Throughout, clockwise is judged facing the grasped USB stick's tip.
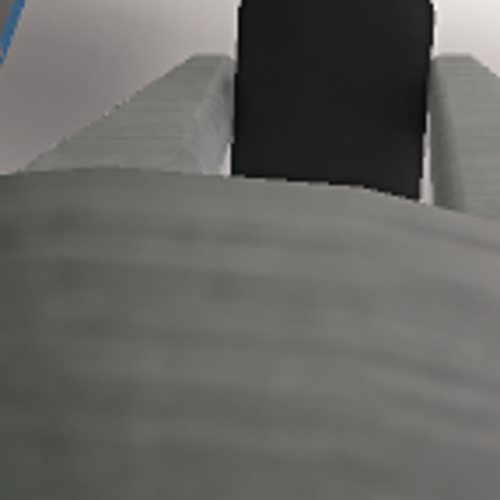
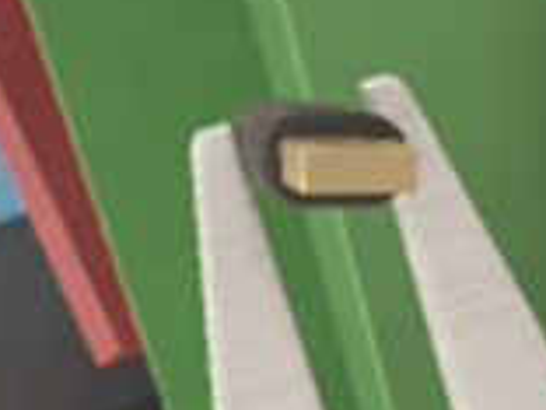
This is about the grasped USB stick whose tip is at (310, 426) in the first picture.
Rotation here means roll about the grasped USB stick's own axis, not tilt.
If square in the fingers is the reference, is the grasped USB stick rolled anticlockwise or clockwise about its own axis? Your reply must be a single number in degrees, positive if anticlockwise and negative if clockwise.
-17.3
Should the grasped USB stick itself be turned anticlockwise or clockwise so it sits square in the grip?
Anticlockwise
